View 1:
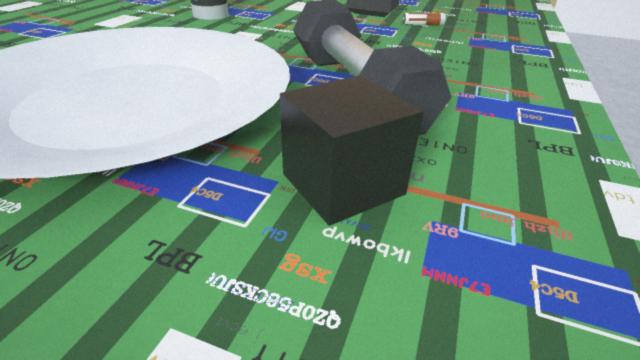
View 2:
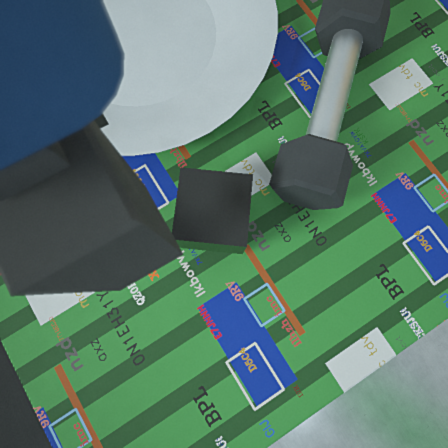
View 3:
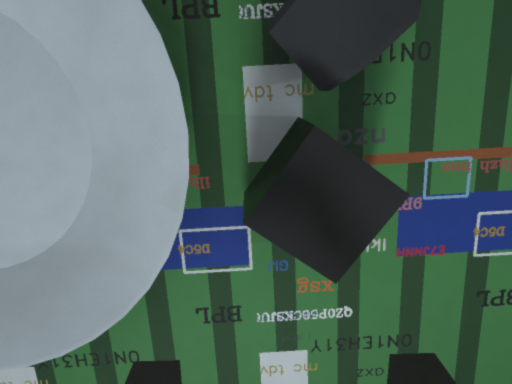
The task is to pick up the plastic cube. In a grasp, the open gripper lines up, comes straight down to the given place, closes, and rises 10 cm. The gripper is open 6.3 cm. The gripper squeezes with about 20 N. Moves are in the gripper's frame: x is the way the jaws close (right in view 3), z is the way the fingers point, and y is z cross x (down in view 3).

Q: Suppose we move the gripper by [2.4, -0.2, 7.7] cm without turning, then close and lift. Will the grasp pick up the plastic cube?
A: No

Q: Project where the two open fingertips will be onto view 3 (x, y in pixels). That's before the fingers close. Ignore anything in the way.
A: [255, 255] and [379, 252]

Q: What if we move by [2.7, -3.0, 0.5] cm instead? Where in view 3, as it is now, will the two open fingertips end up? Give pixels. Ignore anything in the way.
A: [268, 274] and [476, 269]

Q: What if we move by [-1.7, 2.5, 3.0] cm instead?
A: [155, 369] and [312, 364]

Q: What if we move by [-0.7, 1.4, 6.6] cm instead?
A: [192, 297] and [321, 294]
